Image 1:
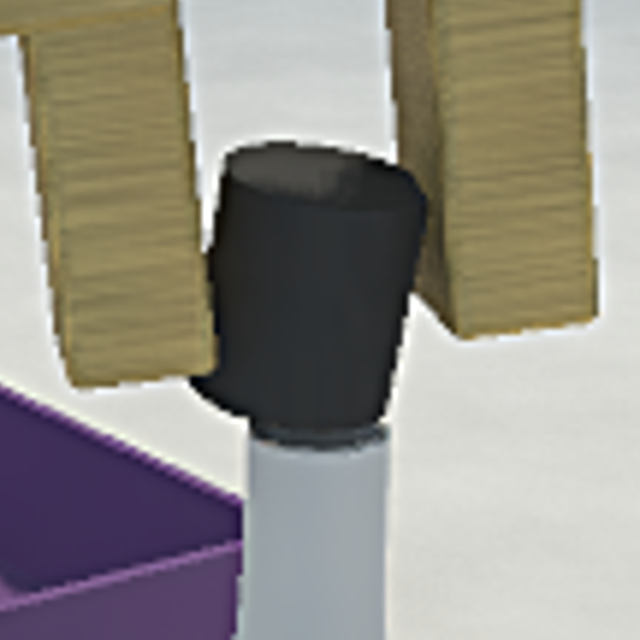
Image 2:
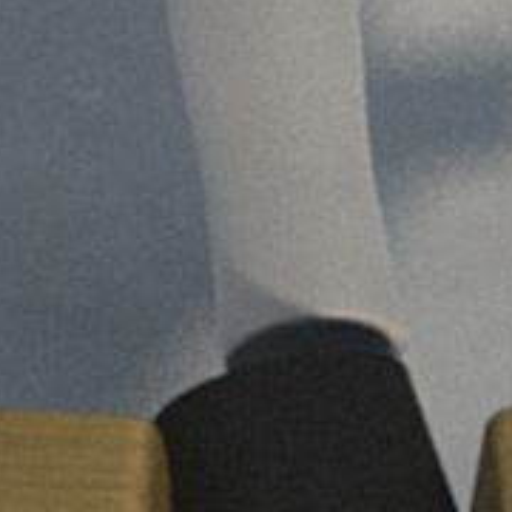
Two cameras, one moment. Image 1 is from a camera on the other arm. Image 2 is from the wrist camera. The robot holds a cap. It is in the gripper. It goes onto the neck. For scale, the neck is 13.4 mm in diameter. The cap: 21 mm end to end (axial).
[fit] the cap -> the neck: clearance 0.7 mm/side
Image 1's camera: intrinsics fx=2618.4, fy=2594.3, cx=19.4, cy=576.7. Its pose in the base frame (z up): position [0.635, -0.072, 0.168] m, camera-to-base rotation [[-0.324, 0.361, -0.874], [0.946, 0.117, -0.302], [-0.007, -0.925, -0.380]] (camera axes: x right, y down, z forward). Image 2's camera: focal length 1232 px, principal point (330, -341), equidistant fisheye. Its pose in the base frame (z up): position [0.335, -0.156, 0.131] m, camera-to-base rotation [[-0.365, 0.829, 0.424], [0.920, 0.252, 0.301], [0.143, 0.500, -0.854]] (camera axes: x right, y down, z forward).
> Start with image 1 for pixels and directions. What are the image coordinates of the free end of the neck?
(319, 428)

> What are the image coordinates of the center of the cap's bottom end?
(286, 392)

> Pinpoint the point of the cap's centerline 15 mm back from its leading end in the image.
(316, 239)

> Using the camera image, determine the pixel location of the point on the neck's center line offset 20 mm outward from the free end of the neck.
(327, 218)

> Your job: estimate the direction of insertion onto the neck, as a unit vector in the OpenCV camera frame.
[0.01, 0.92, 0.38]

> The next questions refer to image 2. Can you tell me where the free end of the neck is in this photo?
(316, 358)

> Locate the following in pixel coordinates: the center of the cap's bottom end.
(279, 403)

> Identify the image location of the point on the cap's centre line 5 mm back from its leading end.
(298, 465)

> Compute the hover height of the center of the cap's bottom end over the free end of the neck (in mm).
3.5

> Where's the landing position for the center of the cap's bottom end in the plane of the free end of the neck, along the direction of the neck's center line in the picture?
(273, 362)

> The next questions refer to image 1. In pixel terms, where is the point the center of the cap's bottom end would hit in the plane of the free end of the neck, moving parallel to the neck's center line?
(285, 428)

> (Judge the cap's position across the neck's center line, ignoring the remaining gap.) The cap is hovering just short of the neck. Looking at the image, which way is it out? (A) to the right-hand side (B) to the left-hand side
B

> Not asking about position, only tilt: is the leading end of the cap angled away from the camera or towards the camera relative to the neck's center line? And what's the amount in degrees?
4 degrees away

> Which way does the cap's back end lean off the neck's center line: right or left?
Right

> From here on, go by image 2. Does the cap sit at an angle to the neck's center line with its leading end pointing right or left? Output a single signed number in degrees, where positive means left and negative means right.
7

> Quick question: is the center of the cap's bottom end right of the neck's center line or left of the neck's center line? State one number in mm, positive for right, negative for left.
-3.1
